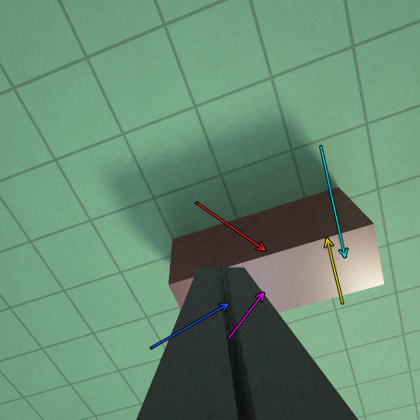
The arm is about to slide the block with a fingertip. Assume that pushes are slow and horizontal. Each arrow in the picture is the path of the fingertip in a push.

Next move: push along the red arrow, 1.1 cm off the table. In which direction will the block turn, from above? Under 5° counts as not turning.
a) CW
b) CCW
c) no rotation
b
